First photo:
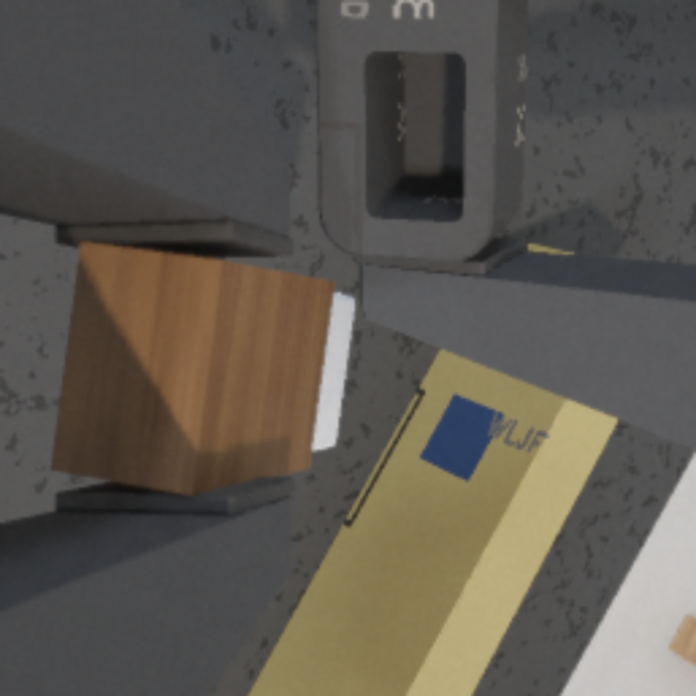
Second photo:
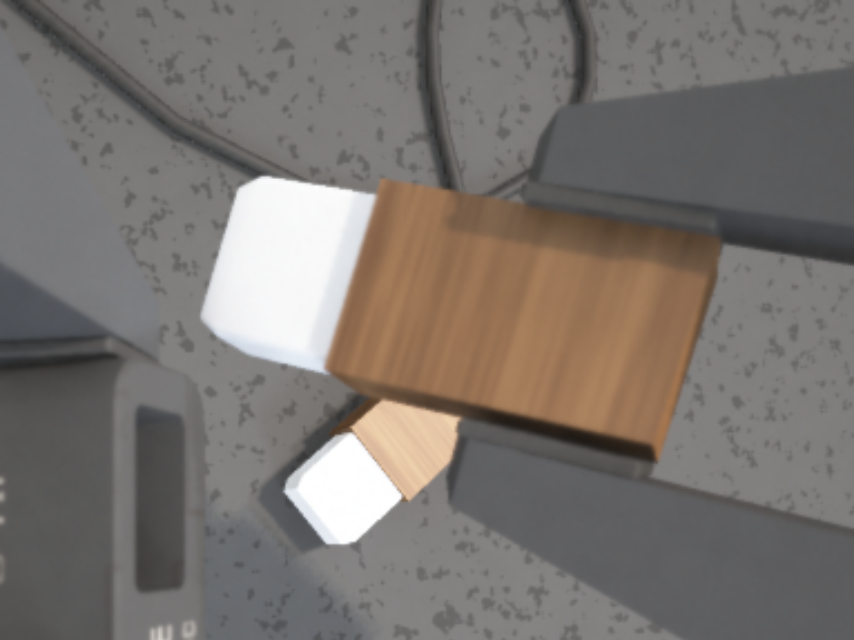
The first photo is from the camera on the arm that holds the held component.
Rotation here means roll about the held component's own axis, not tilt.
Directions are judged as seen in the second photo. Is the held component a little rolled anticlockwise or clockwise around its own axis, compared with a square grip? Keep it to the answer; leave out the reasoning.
clockwise
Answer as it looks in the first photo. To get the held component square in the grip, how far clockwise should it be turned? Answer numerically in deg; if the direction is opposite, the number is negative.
-9
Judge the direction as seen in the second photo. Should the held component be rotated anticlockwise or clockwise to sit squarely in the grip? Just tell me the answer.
anticlockwise
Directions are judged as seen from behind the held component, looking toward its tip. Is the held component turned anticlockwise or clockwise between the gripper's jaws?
clockwise
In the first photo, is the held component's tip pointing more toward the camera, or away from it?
away
